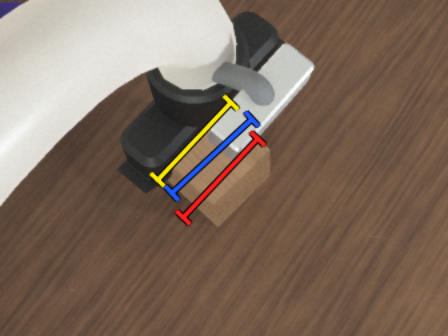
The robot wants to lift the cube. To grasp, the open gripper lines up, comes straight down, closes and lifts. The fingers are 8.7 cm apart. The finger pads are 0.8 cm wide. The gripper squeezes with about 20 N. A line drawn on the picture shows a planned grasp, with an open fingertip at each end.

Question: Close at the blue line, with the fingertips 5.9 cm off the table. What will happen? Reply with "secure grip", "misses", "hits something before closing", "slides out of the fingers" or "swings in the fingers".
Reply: secure grip
